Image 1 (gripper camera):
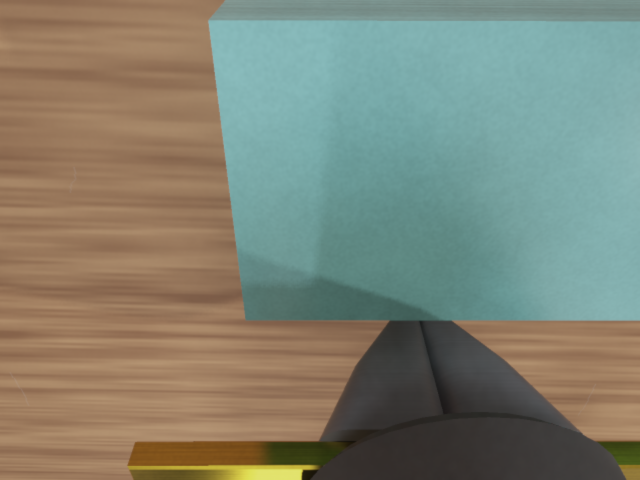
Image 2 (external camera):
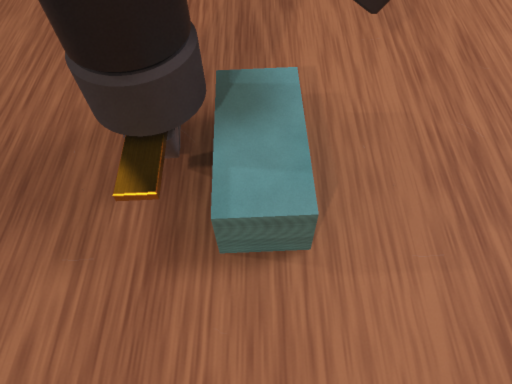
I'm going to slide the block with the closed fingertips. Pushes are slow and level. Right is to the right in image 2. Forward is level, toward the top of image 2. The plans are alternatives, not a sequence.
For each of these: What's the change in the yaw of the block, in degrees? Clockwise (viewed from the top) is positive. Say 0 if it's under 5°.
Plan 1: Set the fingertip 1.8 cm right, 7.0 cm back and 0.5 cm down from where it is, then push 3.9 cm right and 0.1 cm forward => -24
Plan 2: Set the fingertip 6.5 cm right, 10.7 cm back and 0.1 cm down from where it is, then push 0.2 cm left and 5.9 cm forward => 0
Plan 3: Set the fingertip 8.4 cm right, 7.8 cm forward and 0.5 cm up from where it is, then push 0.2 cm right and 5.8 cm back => 14
